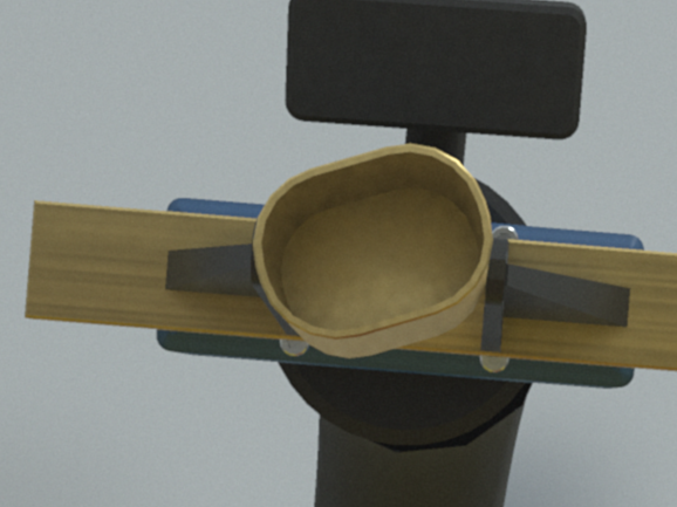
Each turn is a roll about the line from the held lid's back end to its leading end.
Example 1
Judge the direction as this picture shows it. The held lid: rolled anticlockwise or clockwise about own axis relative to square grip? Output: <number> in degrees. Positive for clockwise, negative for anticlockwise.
-21.1

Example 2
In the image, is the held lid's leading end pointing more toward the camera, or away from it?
toward

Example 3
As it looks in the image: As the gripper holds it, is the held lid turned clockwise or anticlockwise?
anticlockwise
